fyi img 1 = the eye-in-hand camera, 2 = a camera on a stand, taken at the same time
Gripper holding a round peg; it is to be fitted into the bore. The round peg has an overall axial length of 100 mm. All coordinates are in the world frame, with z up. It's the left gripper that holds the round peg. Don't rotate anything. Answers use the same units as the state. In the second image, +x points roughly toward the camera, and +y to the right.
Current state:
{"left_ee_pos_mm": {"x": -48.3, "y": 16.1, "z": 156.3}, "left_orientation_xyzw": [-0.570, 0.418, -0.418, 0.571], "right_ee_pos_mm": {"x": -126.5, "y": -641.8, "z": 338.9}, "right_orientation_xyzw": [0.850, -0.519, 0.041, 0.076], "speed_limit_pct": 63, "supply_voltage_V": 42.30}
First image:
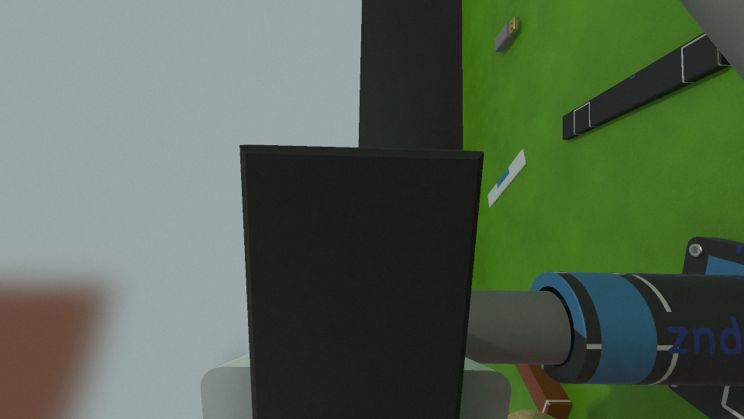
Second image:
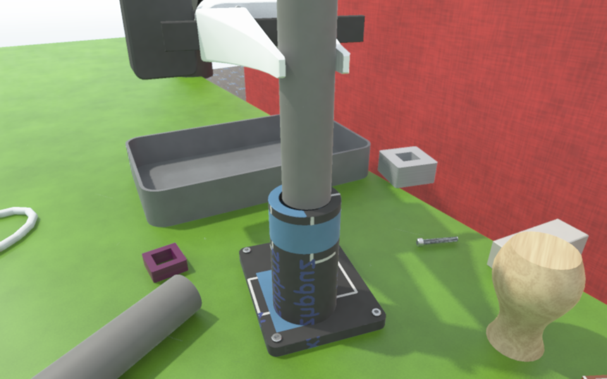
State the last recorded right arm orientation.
[0.850, -0.519, 0.041, 0.076]
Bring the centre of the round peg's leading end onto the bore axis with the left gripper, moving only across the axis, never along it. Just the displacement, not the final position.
{"x": -0.1, "y": -0.9, "z": 0.0}
